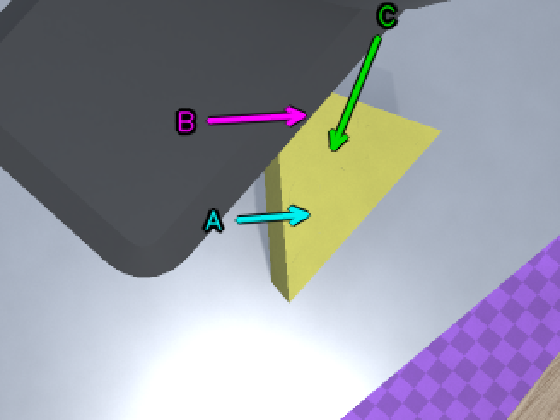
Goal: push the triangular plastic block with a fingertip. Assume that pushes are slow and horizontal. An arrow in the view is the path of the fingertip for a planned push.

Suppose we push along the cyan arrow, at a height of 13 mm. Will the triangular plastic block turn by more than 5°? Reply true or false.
true
